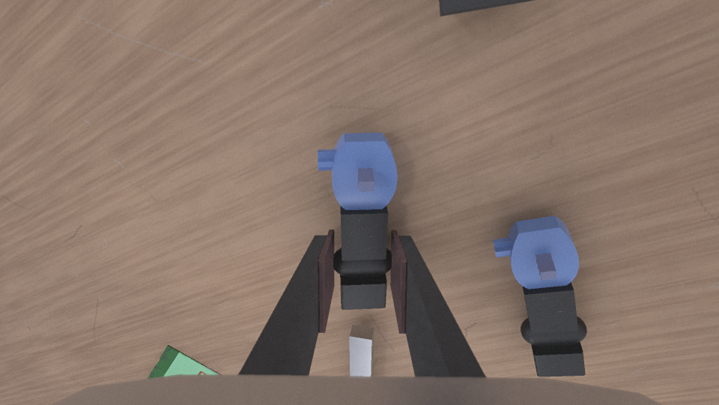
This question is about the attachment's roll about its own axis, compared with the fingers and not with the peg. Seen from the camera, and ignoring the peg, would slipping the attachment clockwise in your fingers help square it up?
Yes
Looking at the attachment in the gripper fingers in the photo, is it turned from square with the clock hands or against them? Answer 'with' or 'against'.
against
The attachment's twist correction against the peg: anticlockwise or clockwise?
The twist correction is clockwise.
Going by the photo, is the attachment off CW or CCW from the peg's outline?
It's off 15° CCW.
